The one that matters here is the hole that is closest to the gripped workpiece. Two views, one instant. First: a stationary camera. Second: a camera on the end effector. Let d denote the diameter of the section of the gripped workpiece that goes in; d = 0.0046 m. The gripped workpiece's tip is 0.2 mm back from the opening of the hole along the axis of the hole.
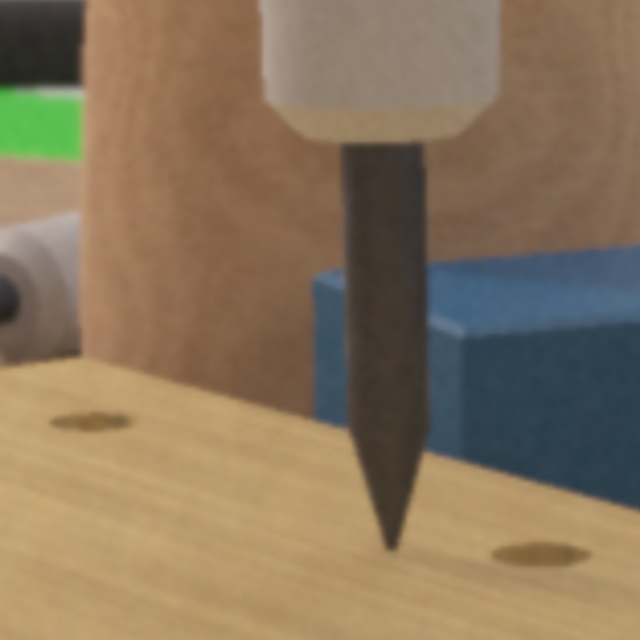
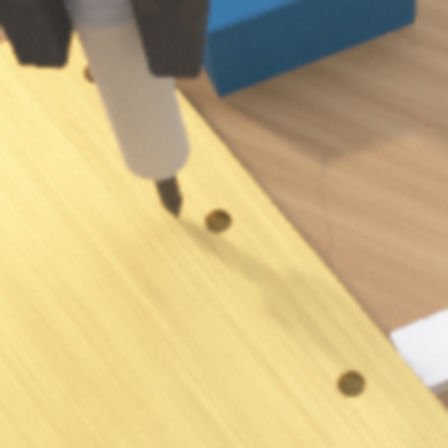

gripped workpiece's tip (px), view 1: (391, 549)
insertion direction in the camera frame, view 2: [-0.01, 0.33, 0.94]
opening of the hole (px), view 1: (541, 555)
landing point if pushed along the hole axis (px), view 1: (391, 552)
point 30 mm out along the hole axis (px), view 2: (200, 143)

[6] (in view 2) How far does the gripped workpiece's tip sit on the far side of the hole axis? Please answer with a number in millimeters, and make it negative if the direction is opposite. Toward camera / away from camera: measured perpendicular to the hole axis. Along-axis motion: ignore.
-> 2.9

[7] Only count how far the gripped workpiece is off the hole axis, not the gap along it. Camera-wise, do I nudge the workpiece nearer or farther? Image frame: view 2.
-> nearer
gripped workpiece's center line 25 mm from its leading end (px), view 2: (156, 151)
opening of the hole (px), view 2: (218, 221)

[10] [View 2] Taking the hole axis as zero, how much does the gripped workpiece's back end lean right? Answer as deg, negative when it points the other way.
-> -1
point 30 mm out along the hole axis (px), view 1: (545, 10)
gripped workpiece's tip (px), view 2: (177, 217)
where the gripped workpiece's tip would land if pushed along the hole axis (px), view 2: (177, 217)
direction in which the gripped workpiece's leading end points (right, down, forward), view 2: [0.01, 0.35, 0.94]
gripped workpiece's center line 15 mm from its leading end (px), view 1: (385, 282)

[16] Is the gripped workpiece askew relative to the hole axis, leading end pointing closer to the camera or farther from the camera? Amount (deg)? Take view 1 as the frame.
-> 1 degree closer
